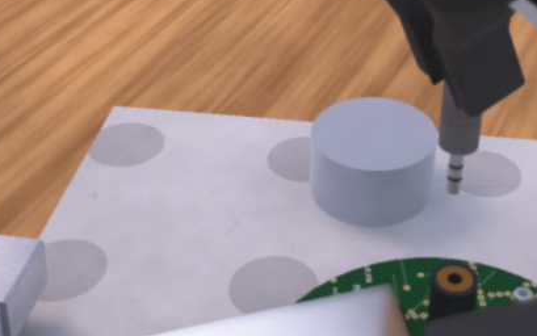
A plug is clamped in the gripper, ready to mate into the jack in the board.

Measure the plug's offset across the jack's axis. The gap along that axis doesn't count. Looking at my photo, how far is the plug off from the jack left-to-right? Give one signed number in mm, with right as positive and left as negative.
-3 mm
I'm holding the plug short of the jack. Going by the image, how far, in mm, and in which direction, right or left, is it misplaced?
3 mm, left
